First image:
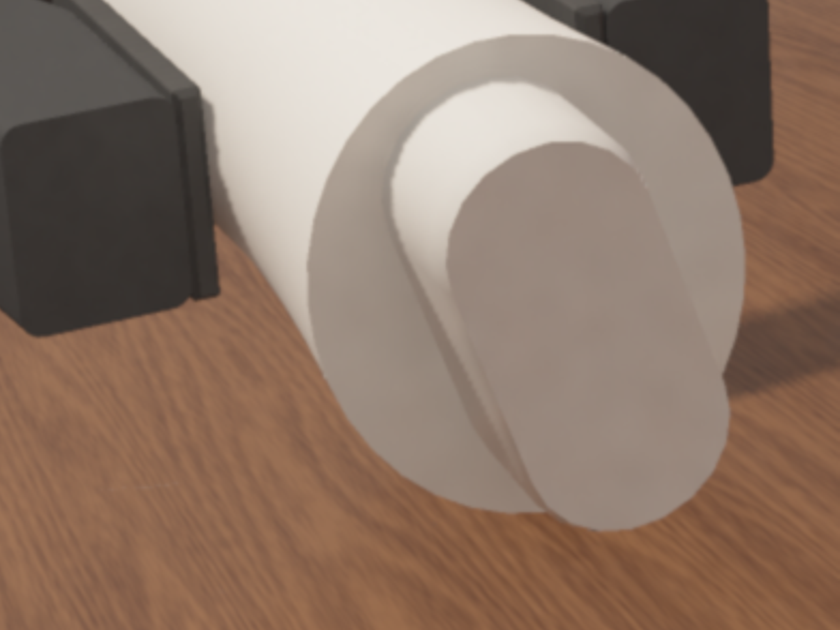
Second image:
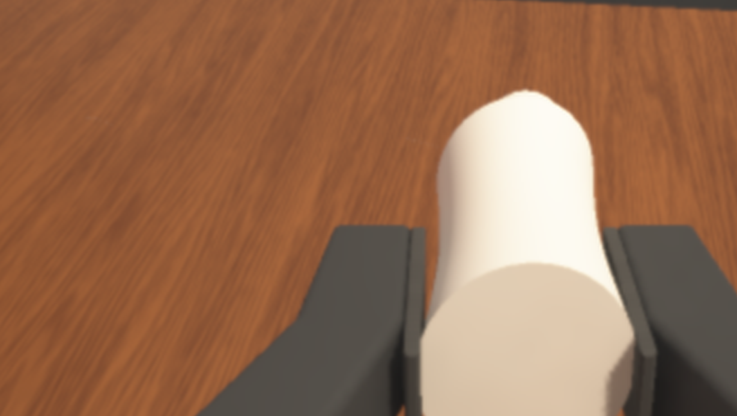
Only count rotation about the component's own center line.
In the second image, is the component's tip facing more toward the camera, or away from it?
away
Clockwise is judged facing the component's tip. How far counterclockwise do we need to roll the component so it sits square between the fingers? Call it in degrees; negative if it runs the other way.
-17.7
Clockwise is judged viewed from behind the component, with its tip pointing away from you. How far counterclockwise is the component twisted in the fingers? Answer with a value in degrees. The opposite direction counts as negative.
-17.7
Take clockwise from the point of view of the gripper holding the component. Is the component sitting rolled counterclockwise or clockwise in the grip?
clockwise
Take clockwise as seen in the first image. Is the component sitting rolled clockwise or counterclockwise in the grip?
counterclockwise
